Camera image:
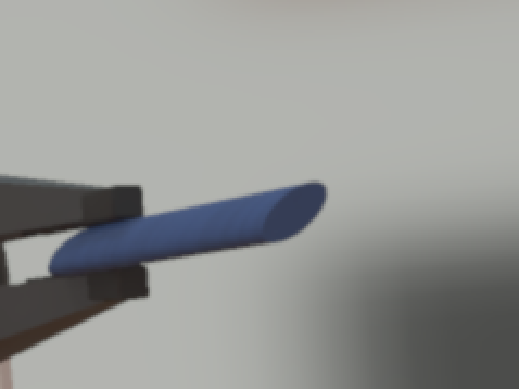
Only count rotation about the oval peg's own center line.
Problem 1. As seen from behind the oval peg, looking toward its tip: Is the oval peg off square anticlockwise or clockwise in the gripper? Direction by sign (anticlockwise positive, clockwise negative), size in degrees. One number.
-29
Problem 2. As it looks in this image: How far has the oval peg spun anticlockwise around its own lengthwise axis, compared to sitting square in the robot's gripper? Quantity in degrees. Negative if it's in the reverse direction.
29
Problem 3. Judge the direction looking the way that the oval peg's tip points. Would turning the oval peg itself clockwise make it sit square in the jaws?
no
